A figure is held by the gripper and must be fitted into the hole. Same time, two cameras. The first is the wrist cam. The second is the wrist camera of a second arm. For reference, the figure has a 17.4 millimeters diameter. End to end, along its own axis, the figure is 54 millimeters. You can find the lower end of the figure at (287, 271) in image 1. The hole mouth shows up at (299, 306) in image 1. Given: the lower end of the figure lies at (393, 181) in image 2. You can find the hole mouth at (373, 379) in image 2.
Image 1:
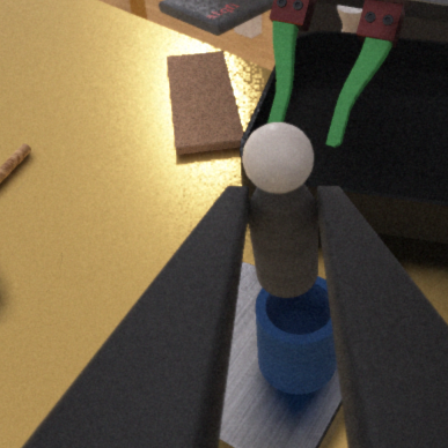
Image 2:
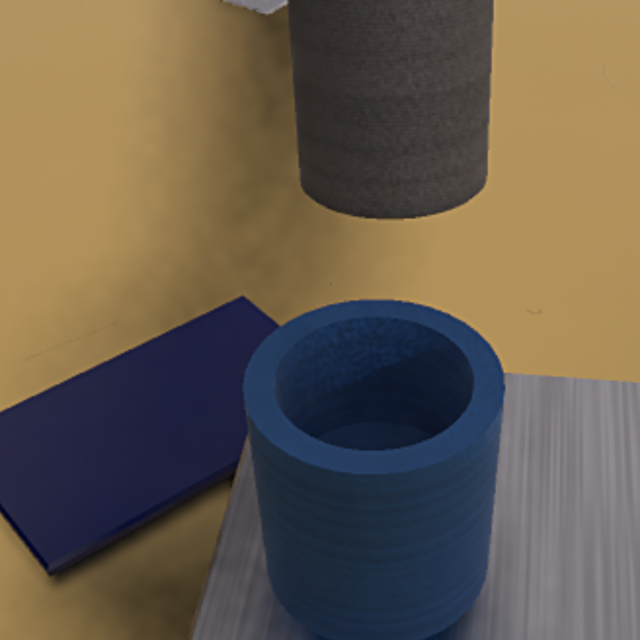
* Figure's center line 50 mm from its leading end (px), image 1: (277, 147)
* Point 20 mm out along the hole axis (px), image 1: (300, 263)
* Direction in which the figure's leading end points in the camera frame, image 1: [0.05, 0.64, 0.77]
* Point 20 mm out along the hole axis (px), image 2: (370, 214)
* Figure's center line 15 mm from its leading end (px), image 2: (390, 13)
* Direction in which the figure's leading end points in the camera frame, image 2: [0.02, 0.79, 0.61]
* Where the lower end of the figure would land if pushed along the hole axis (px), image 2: (393, 350)
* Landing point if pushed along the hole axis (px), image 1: (287, 315)
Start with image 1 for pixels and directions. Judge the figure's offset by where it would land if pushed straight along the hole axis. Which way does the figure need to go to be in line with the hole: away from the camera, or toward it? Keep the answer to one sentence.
It needs to go away from the camera.
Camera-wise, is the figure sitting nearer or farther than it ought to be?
nearer
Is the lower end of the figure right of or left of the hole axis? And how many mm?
Left, 4 mm
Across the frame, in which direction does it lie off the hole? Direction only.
left
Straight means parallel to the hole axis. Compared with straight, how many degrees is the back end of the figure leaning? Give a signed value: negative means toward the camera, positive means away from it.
-8.5°
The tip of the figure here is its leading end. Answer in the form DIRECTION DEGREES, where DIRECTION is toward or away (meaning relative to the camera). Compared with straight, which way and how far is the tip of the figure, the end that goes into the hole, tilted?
away 8.5
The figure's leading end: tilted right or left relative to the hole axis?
Right
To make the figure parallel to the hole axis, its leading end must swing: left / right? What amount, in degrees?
Left, 2.6 degrees
